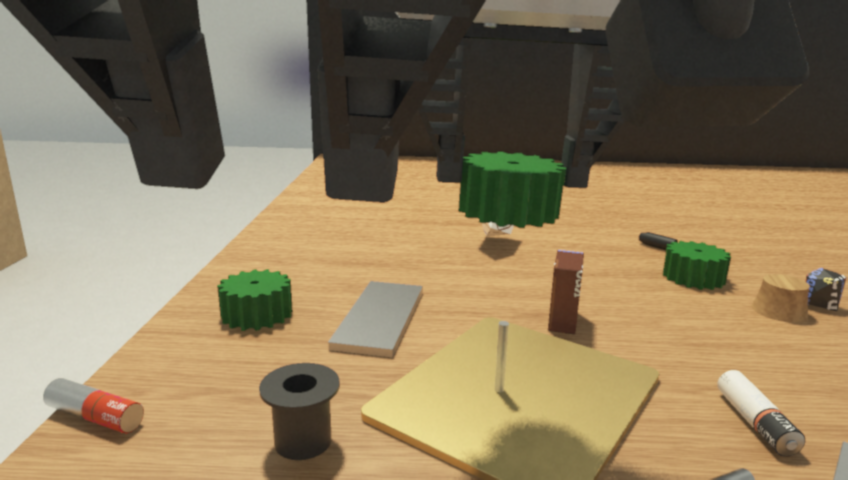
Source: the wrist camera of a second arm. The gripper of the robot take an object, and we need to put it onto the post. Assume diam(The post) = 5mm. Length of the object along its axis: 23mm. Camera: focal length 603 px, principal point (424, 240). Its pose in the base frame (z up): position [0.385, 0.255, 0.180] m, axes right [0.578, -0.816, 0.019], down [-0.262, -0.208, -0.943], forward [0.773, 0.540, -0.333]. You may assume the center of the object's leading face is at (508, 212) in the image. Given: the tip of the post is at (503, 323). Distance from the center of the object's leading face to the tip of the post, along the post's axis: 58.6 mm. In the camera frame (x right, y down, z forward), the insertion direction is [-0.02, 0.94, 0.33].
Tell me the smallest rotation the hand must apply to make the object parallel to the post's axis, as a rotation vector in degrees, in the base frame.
[-2, -1, 0]
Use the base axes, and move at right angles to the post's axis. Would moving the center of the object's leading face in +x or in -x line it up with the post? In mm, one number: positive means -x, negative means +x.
-5.6
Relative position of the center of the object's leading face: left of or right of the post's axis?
Left
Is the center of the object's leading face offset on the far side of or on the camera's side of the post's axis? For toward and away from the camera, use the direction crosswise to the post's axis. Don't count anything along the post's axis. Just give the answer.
Camera's side
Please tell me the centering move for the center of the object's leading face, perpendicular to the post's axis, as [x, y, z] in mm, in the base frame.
[5.6, 0.9, 0.0]
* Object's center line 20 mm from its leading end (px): (512, 169)
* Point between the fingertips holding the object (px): (511, 182)
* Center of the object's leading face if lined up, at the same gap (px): (511, 209)
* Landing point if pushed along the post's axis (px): (500, 328)
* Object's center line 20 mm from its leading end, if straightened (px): (510, 168)
